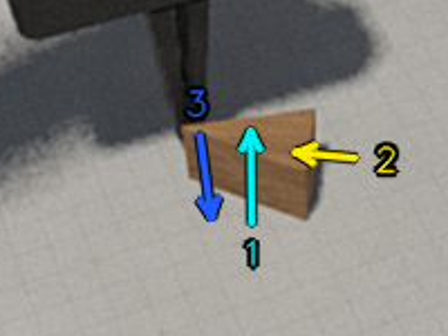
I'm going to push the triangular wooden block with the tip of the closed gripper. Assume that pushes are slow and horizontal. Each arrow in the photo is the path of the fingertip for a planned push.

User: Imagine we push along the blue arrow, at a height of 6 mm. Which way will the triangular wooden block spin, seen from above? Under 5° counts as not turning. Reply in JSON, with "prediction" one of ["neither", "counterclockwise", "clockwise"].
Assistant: {"prediction": "counterclockwise"}
